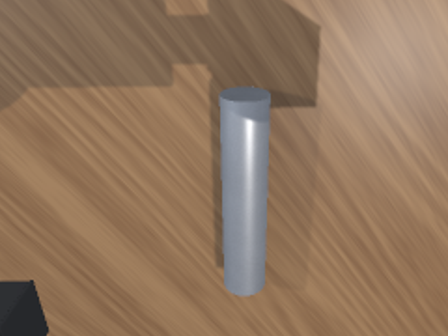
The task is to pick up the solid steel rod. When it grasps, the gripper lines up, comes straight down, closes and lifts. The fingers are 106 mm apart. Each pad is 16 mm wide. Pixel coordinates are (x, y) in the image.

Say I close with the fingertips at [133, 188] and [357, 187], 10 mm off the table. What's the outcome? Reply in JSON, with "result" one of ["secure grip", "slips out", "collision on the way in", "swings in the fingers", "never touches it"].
{"result": "secure grip"}
